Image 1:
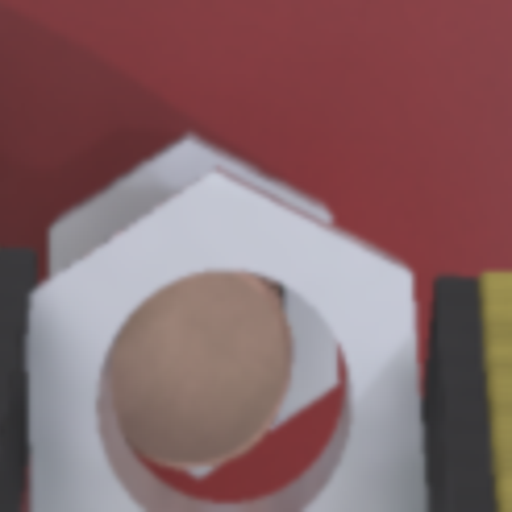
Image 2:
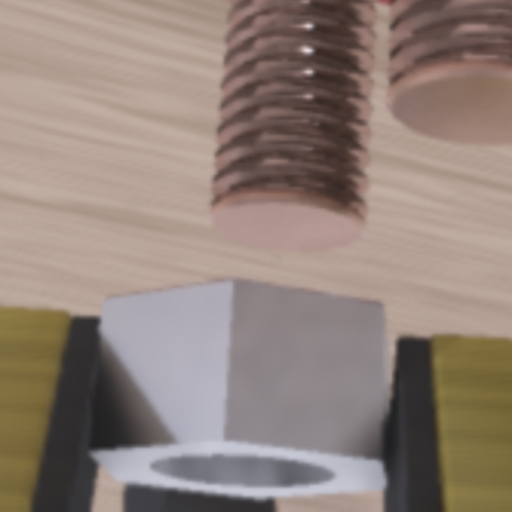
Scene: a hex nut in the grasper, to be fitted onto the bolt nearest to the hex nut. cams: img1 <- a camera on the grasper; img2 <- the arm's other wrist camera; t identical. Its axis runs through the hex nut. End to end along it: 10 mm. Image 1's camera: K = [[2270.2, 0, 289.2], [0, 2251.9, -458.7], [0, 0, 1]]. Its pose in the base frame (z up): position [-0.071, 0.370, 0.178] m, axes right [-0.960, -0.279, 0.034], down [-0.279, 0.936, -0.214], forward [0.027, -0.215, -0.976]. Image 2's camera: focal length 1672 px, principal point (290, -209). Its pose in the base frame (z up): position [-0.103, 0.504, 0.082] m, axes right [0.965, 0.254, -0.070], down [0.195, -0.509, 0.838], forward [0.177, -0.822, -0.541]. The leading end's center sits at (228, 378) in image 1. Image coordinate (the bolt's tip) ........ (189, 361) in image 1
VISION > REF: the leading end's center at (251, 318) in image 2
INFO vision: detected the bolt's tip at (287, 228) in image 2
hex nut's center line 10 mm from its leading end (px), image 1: (224, 402)
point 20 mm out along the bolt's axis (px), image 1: (186, 420)
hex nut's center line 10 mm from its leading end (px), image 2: (242, 468)
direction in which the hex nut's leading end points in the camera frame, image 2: [0.04, -0.85, 0.52]
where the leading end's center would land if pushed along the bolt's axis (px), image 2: (258, 226)
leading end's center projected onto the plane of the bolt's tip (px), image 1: (227, 361)
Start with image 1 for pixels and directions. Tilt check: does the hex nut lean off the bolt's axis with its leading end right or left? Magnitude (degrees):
right, 2°
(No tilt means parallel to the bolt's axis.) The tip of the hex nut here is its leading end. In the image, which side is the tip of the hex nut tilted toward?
Right
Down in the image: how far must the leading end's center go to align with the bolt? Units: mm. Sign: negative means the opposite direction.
0.0
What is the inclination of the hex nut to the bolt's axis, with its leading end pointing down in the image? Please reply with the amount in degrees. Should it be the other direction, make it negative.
+2
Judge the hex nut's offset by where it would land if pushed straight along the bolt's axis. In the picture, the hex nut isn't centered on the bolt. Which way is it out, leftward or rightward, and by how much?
Rightward, 2.1 mm
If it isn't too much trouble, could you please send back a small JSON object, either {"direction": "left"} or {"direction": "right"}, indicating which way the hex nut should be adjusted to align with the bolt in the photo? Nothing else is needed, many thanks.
{"direction": "left"}
